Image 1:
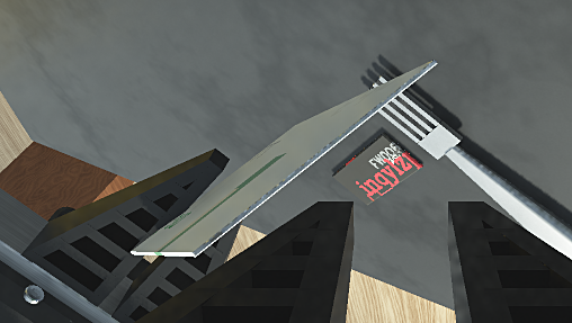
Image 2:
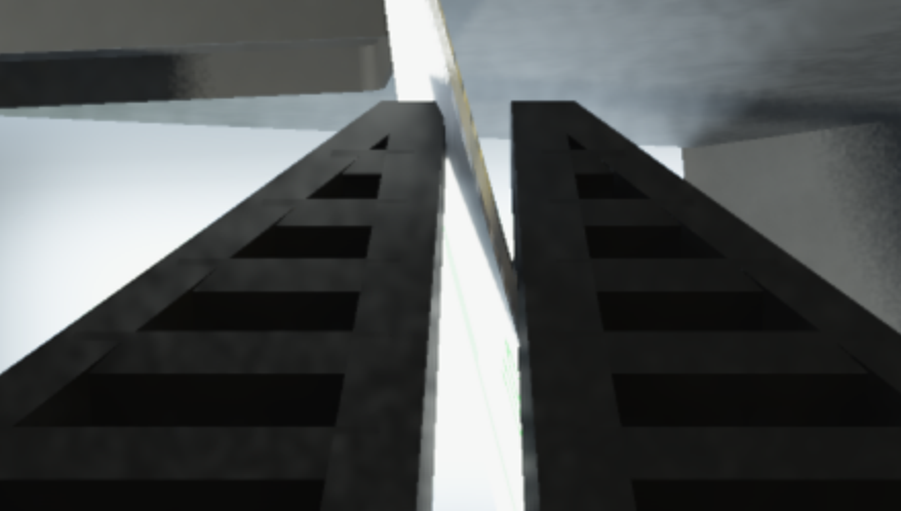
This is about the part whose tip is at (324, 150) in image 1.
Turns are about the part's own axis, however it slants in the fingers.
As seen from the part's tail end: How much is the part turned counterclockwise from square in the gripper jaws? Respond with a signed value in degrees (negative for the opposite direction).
15

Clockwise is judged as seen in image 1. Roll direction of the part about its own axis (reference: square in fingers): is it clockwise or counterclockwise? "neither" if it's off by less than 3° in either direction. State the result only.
Clockwise

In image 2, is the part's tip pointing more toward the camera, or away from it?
Away
